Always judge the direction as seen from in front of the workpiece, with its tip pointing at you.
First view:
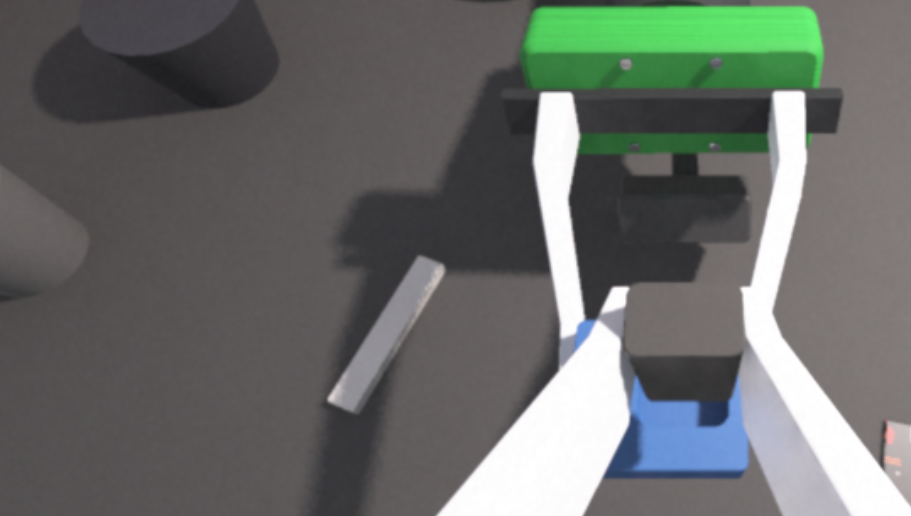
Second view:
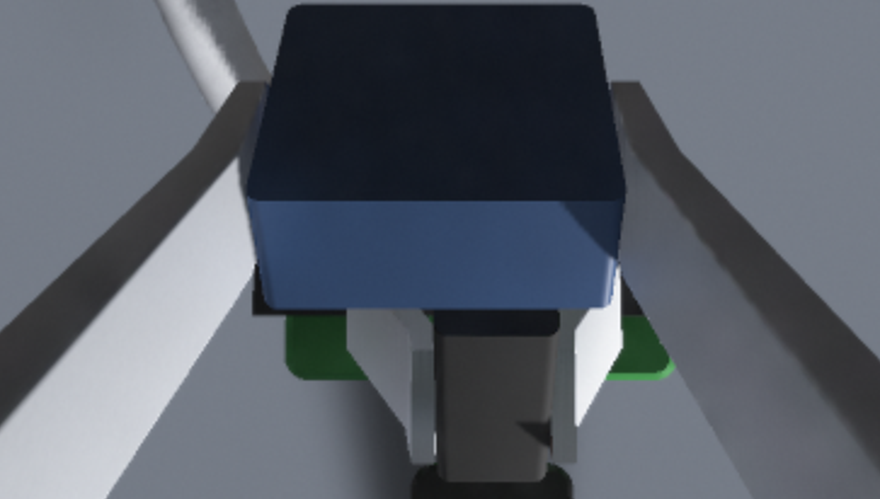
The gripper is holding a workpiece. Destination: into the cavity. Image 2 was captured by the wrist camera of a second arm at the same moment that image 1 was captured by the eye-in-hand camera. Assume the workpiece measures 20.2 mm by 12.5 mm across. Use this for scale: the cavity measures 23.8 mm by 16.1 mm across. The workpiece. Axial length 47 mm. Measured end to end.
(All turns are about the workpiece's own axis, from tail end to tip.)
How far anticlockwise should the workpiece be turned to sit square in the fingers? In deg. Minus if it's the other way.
0
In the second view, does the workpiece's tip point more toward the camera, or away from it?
toward
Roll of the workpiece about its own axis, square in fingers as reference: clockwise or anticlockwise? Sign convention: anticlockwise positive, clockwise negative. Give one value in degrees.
0
